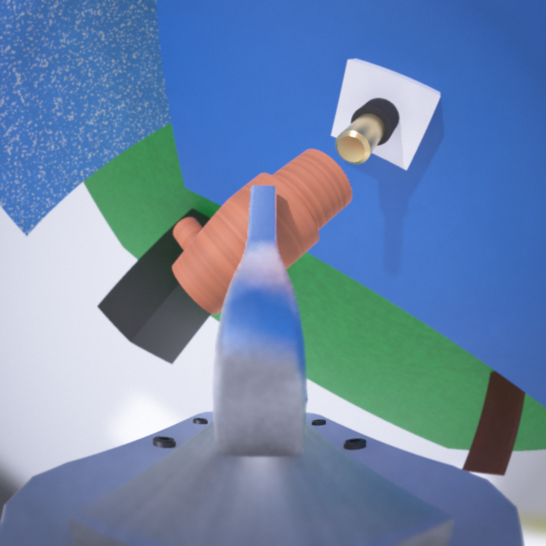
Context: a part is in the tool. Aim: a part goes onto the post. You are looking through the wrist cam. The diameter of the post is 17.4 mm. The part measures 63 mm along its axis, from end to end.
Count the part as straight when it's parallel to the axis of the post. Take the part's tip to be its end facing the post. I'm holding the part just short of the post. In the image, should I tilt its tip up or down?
Down

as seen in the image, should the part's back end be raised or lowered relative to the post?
it should be raised.

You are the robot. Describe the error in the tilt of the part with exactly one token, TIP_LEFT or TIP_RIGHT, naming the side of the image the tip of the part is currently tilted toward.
TIP_RIGHT

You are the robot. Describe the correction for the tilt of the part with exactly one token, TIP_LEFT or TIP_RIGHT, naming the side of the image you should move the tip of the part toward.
TIP_LEFT
